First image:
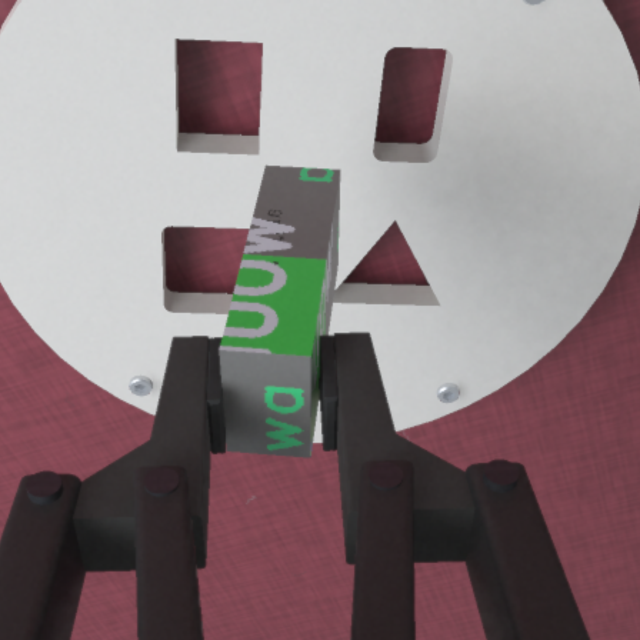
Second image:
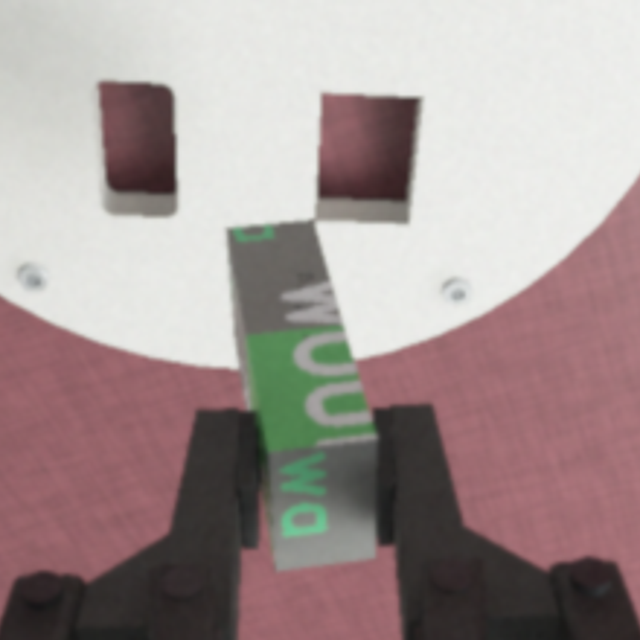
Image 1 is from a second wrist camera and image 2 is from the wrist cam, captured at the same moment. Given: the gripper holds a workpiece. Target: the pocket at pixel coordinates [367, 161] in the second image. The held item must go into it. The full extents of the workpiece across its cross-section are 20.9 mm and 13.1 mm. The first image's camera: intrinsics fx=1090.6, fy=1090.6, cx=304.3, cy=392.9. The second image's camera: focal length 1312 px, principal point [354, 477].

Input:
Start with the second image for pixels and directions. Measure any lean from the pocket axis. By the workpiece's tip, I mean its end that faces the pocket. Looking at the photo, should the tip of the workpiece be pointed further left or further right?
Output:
It should be pointed further right.
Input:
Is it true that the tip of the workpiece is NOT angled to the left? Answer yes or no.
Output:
no
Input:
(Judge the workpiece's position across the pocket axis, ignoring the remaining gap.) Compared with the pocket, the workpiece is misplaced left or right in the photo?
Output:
Left
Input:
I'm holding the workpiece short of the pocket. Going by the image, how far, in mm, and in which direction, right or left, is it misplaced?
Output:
15.9 mm, left
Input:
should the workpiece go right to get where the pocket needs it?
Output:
yes
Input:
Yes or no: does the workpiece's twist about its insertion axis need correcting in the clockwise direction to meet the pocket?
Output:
Yes
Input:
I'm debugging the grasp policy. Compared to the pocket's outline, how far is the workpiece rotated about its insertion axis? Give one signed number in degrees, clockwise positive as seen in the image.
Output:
-4°
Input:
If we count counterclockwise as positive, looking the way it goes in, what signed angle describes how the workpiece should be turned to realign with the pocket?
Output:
-4°
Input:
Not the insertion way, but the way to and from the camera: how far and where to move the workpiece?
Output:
2.6 mm farther from the camera
